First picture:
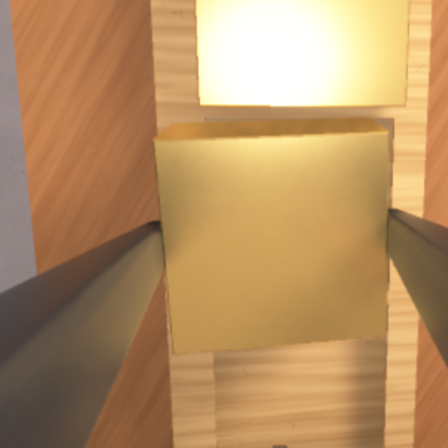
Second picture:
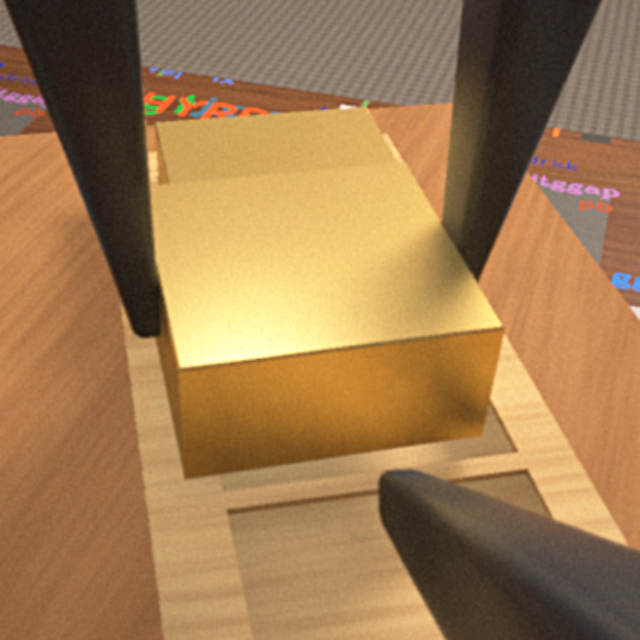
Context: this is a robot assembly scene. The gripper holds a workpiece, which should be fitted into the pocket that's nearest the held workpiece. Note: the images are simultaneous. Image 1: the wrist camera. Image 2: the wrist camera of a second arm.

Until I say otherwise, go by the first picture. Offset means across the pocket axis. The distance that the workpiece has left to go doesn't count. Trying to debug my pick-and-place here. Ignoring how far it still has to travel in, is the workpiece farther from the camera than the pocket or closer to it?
Closer

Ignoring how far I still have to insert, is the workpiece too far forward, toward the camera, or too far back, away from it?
It's too far forward.

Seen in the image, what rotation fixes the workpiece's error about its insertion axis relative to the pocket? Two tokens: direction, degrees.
clockwise 1.7

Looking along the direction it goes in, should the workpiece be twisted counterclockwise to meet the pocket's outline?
No.

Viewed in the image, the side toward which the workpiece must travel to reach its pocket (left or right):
Right

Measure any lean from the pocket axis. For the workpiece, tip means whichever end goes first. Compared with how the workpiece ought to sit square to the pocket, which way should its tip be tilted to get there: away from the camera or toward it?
Away from the camera
